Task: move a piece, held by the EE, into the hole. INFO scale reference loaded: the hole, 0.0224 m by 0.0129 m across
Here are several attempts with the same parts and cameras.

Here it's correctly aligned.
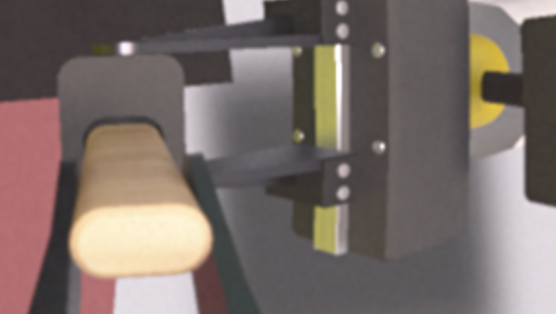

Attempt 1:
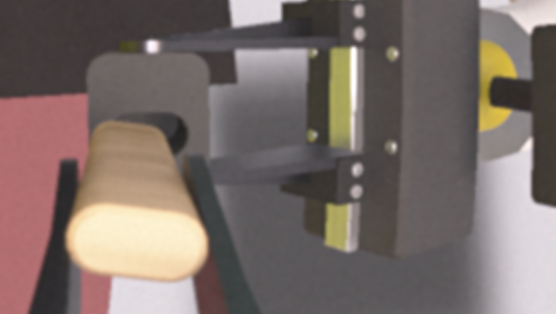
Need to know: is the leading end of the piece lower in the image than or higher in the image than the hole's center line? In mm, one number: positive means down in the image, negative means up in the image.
0.1
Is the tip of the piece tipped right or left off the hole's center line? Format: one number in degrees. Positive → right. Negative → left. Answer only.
1
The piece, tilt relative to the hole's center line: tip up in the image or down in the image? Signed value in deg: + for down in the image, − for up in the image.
0
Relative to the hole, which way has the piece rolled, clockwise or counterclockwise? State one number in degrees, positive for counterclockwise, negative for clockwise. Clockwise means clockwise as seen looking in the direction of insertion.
-9
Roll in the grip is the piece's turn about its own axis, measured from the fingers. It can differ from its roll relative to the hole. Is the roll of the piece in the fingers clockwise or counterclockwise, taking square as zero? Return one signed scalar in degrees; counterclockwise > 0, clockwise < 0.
-10
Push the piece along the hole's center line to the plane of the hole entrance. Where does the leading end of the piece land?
[127, 135]

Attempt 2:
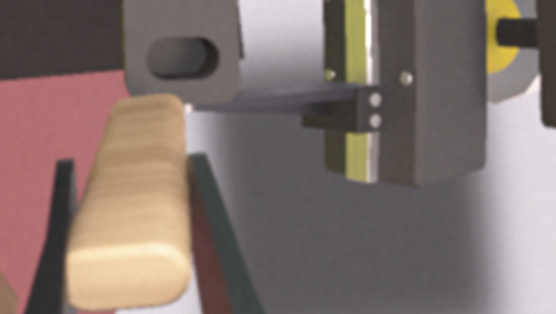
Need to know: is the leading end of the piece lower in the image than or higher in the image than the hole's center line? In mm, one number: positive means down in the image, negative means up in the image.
13.8
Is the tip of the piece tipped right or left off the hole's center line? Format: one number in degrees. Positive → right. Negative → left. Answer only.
5
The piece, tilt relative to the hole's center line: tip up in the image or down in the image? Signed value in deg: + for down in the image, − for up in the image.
-8
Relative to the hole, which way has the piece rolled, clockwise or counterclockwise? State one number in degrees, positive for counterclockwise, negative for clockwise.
5
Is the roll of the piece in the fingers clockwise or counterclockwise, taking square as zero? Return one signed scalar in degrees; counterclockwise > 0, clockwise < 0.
6
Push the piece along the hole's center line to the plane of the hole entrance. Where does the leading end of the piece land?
[142, 103]

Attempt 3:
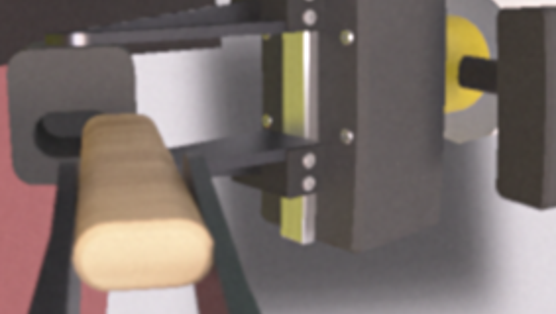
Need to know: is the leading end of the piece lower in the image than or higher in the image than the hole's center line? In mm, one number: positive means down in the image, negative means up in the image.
-0.9
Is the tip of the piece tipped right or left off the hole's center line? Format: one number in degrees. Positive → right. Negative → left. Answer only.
-1
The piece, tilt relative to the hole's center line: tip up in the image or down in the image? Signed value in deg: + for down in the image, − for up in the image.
0
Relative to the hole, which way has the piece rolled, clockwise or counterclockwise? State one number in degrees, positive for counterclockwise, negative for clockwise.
0
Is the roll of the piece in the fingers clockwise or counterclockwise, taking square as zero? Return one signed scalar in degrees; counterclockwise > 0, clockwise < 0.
0
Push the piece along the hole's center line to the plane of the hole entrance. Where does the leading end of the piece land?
[120, 131]

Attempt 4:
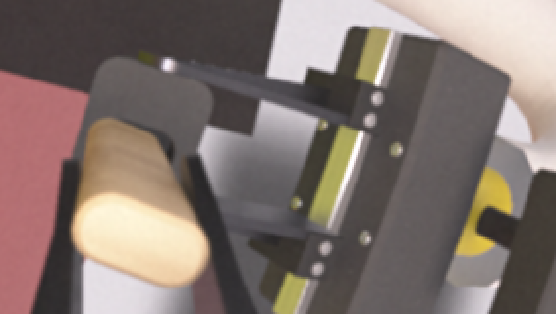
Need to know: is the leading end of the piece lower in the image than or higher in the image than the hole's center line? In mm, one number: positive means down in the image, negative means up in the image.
-2.8
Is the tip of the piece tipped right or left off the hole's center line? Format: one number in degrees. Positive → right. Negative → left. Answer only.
-3
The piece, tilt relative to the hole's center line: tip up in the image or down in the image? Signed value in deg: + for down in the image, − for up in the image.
-1
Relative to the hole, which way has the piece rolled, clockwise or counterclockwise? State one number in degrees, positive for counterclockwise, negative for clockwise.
-5
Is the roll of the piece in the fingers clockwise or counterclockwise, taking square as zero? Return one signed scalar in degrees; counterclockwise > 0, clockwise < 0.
-25
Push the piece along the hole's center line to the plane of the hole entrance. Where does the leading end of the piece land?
[125, 137]

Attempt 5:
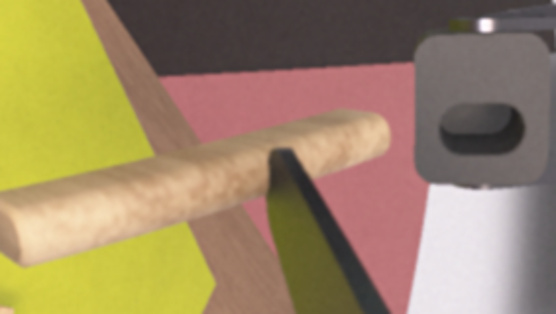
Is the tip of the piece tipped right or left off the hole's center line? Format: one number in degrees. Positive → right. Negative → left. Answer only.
33
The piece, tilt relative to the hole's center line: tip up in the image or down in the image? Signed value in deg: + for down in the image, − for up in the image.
-4
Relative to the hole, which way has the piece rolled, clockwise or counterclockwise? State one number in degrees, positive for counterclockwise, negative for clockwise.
0
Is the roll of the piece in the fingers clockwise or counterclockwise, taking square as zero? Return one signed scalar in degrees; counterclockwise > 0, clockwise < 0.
4
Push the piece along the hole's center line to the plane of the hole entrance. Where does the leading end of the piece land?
[362, 126]
